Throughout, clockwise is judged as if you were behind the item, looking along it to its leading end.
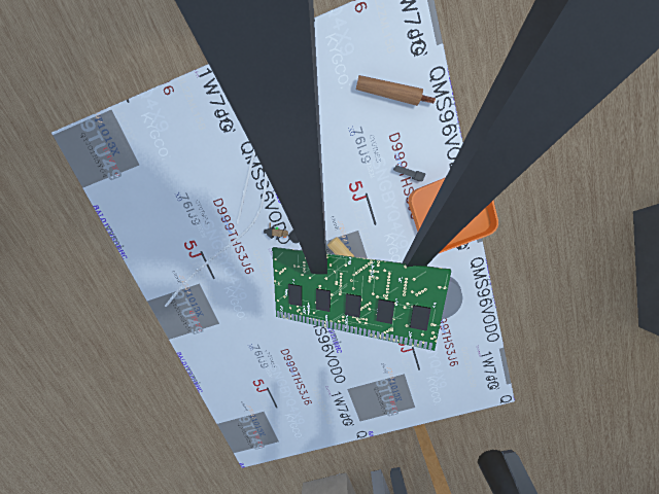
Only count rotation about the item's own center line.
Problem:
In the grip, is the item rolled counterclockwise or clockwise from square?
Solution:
clockwise
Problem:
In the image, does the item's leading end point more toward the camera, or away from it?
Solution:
away
